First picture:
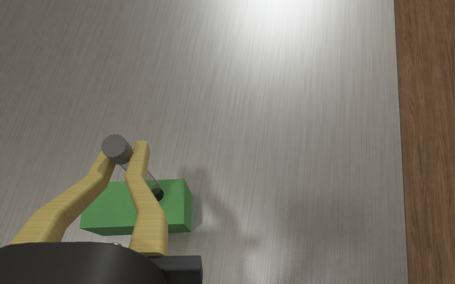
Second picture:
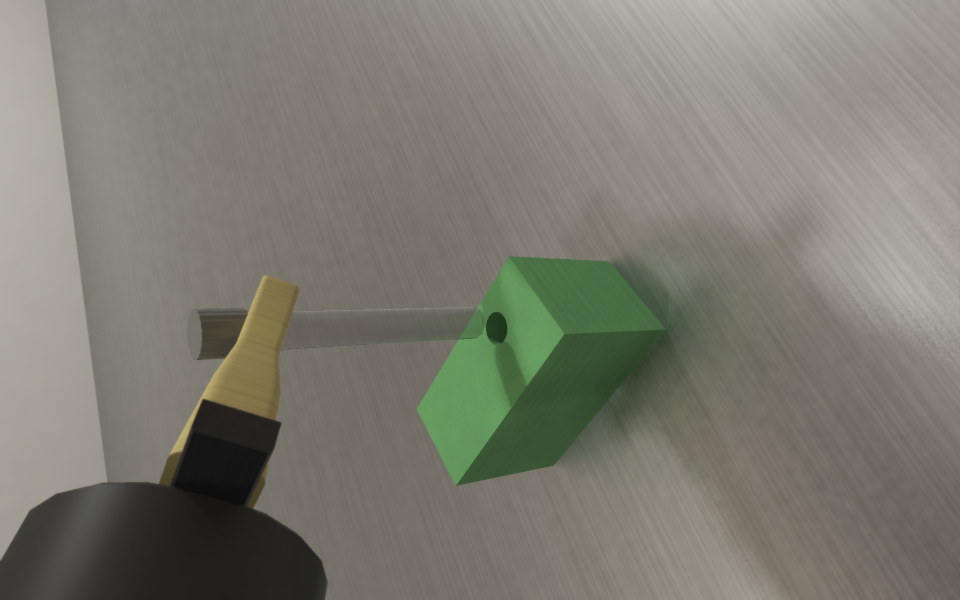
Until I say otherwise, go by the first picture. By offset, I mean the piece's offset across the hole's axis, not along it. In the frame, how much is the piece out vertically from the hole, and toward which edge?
3.0 mm, toward the top edge
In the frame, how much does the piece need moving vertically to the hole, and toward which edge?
3.0 mm, toward the bottom edge
